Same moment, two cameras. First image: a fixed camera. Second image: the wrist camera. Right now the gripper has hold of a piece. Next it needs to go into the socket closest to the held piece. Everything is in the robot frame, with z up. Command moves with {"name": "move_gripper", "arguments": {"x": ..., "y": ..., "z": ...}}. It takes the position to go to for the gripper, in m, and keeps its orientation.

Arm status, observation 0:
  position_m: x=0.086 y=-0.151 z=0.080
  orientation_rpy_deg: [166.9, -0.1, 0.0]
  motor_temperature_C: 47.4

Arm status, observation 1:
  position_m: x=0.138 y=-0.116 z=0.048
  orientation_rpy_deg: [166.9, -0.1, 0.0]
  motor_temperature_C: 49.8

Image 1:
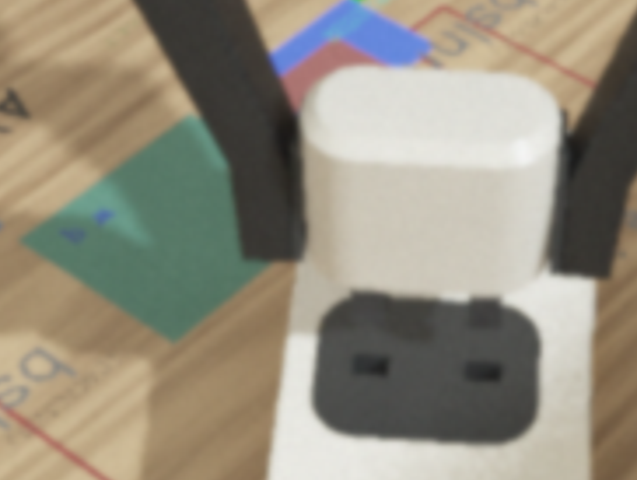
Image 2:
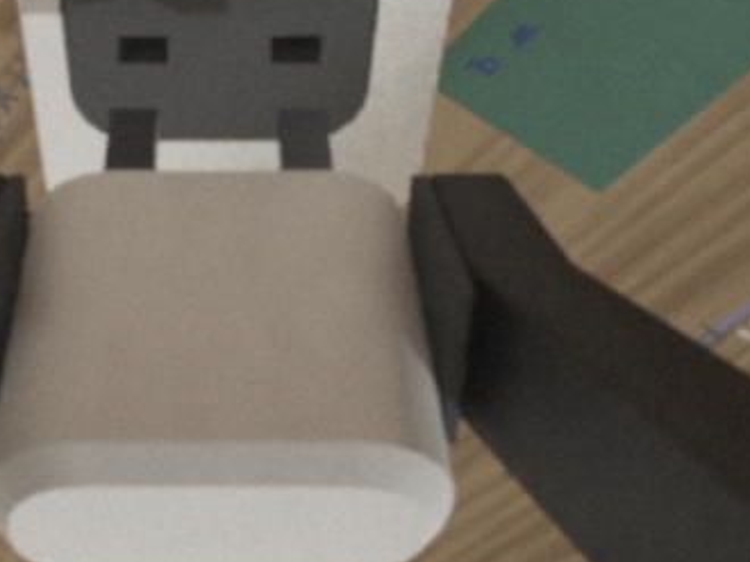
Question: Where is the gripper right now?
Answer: x=0.138 y=-0.116 z=0.048
